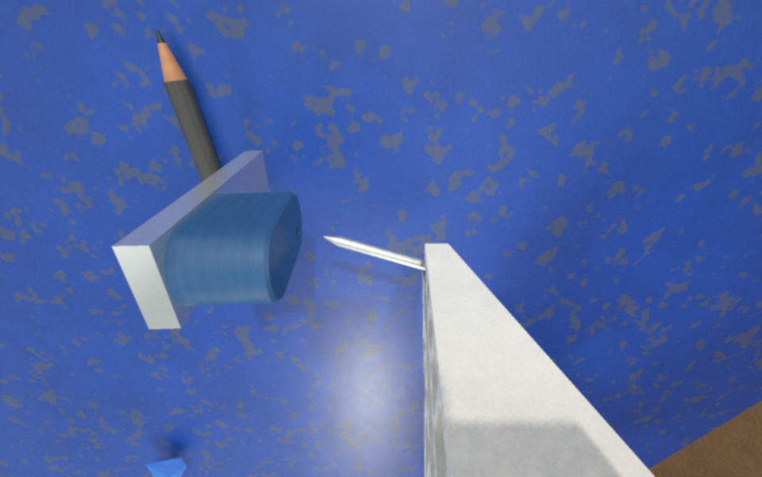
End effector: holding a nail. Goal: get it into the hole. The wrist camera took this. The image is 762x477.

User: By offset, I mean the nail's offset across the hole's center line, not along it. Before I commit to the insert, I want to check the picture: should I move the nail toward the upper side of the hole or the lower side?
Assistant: Move it toward the upper side in the picture.

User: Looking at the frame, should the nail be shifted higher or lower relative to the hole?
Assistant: Higher

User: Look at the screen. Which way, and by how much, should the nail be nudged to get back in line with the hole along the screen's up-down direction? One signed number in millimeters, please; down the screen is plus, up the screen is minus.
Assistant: -1.7 mm

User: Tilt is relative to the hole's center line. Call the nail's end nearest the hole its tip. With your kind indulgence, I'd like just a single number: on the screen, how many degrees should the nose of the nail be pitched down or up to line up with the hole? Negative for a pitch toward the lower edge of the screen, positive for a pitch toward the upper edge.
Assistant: -17°

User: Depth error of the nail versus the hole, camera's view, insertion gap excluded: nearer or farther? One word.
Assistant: farther

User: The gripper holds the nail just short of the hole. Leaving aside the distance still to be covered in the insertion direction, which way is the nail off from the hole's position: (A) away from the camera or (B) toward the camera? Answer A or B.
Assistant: A

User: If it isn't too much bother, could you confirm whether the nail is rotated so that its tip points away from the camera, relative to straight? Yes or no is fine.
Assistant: No

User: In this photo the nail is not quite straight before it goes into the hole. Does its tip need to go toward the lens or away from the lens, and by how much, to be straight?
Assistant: Away from the lens, 10°

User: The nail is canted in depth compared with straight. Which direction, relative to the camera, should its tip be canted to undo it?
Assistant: Away from the camera
